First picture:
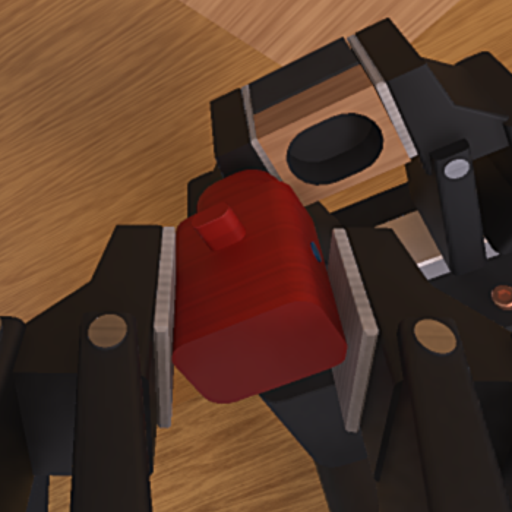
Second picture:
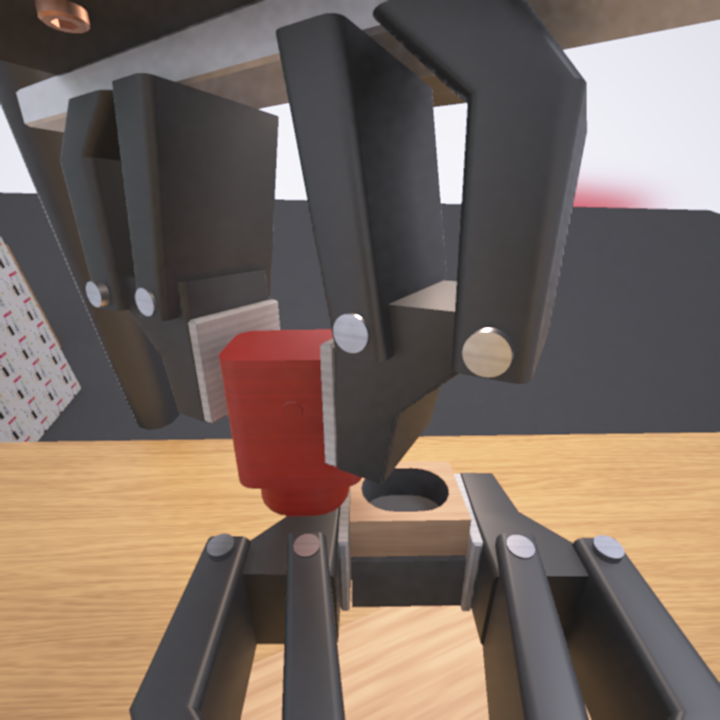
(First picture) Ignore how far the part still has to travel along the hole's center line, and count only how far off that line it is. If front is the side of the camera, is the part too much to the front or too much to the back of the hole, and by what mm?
Too much to the back, 7.0 mm.

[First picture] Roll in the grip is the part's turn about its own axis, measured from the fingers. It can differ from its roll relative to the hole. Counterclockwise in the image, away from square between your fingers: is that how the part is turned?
Yes

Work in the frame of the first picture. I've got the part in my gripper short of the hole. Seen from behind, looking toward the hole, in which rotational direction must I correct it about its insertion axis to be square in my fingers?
Clockwise

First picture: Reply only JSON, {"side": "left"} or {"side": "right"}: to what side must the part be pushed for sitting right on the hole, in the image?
{"side": "right"}

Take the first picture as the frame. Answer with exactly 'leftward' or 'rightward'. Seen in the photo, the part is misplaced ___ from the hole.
leftward

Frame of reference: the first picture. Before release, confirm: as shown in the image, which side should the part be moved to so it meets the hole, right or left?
Right

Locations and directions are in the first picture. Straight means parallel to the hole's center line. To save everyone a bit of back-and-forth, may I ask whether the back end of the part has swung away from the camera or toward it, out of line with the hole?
Away

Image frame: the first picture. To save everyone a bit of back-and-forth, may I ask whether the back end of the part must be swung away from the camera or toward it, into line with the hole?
Toward
